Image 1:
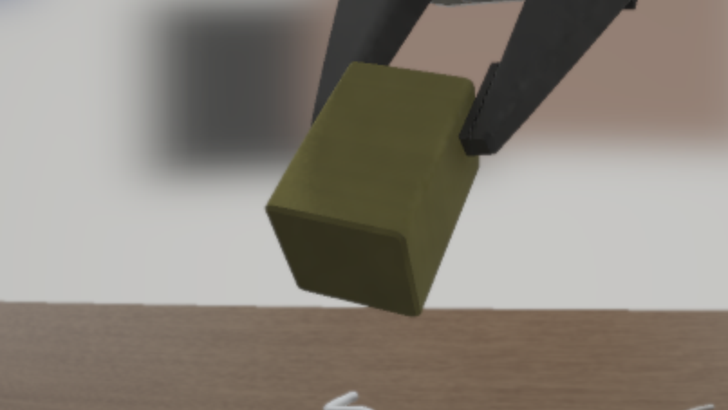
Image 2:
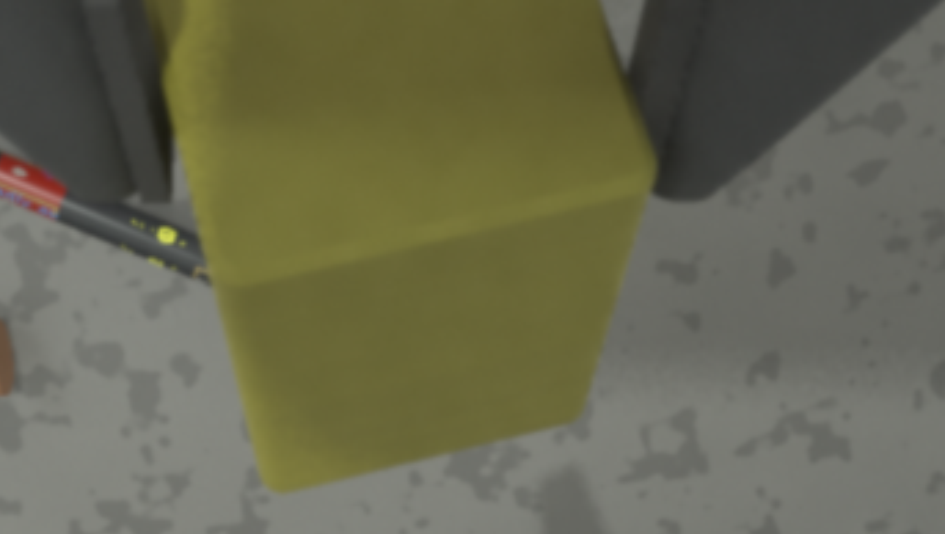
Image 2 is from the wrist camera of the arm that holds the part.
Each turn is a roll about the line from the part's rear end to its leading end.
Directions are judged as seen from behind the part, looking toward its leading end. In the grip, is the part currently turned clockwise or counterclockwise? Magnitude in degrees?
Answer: counterclockwise, 15°
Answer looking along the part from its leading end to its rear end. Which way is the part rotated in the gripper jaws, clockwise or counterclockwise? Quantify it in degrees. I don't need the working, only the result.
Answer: clockwise, 15°
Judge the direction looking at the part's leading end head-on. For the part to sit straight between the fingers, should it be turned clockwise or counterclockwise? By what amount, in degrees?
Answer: counterclockwise, 15°
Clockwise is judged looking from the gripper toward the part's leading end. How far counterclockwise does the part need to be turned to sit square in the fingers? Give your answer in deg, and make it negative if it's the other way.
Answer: -15
